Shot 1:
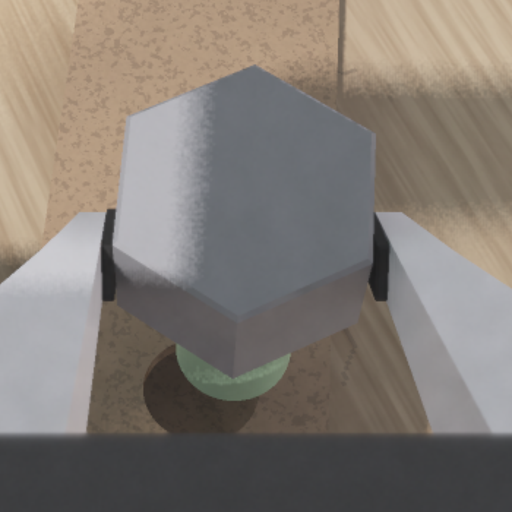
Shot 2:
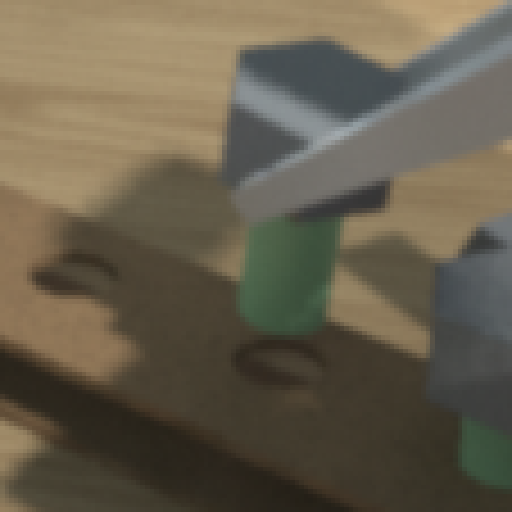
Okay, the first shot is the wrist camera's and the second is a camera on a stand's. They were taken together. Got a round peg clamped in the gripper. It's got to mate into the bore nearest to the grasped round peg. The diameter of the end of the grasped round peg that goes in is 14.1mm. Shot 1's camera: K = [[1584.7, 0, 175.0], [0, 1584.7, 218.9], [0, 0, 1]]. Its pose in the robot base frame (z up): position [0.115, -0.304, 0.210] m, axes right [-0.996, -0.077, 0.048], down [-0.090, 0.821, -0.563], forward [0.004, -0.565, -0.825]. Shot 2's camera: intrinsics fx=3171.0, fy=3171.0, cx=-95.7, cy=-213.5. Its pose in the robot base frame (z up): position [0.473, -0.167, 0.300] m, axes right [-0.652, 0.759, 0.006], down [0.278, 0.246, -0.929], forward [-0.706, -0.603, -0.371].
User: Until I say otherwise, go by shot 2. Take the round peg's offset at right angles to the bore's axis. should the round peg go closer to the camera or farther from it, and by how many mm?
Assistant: closer to the camera, 4.1 mm
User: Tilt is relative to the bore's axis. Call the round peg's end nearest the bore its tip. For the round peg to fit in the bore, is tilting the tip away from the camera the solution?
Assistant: No
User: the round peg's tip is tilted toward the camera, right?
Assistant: no
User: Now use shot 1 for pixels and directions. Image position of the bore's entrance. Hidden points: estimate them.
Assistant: [200, 389]
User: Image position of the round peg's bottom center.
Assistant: [233, 346]
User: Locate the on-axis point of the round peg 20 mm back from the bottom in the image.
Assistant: [239, 277]
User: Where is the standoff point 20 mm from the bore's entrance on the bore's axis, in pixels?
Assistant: [211, 307]
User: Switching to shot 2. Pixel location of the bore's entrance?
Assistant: [279, 363]
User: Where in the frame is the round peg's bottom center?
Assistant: [282, 308]
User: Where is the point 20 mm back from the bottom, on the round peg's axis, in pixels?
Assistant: [299, 203]
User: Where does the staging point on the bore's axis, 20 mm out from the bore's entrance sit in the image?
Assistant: [285, 251]
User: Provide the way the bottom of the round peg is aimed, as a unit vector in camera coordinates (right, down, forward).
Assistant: [-0.08, 0.88, 0.47]
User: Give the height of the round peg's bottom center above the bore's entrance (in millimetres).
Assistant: 7.5
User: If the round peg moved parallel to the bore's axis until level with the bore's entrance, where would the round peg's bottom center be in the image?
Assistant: [279, 349]
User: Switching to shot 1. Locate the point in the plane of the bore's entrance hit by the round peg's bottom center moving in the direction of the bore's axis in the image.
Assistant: [228, 376]
